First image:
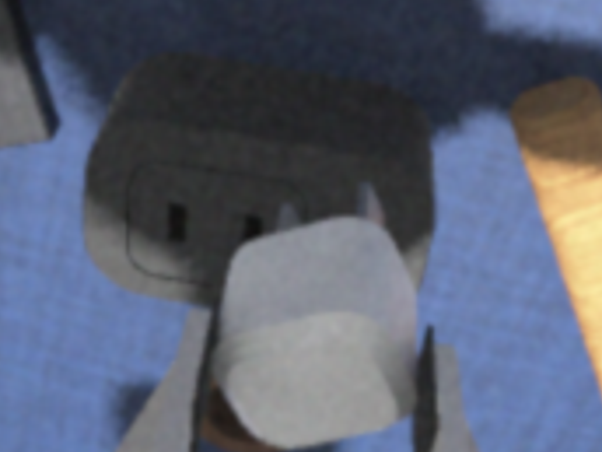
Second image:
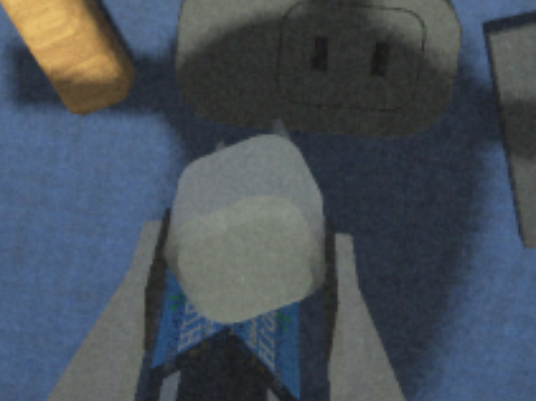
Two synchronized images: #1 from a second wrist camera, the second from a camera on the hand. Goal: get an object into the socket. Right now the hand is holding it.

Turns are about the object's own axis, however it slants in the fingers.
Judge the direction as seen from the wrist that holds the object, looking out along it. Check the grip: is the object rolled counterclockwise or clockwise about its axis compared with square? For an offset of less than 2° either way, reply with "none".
Counterclockwise
